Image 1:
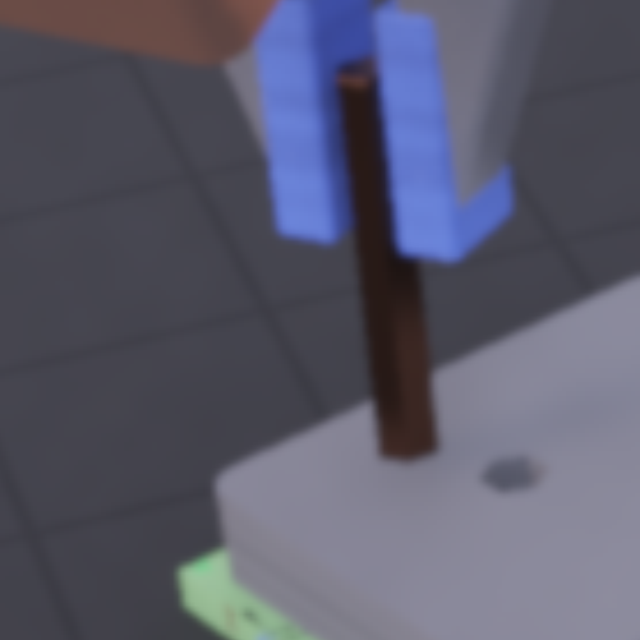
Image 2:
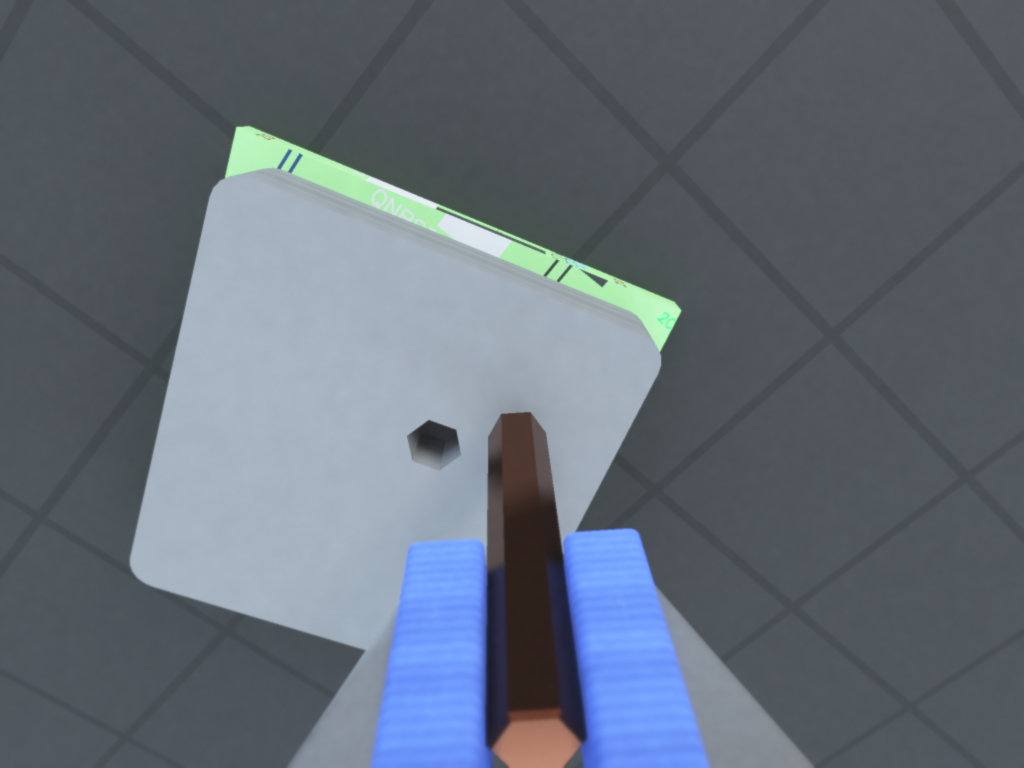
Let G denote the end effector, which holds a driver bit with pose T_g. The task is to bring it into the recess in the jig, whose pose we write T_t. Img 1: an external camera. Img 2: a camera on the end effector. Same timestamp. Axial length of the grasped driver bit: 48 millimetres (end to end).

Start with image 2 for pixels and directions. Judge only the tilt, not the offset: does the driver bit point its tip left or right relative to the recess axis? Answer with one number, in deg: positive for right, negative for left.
-2
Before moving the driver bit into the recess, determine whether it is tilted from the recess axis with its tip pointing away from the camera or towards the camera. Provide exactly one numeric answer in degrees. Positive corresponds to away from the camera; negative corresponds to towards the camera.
-4
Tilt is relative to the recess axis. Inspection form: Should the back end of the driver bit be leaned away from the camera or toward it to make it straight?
The back end should be leaned 4° toward the camera.
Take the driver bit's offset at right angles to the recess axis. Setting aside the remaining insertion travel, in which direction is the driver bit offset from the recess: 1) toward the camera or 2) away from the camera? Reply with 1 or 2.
1
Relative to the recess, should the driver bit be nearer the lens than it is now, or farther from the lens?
Farther
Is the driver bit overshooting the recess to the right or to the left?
right
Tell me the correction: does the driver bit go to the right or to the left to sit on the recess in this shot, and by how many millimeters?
To the left, 11.5 millimeters
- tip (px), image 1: (409, 449)
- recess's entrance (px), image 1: (514, 474)
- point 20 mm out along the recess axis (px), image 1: (497, 323)
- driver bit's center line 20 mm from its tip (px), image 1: (391, 292)
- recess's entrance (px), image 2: (434, 445)
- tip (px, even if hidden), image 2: (517, 433)
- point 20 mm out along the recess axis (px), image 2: (415, 524)
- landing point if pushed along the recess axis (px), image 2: (517, 425)
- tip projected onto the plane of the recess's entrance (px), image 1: (411, 466)
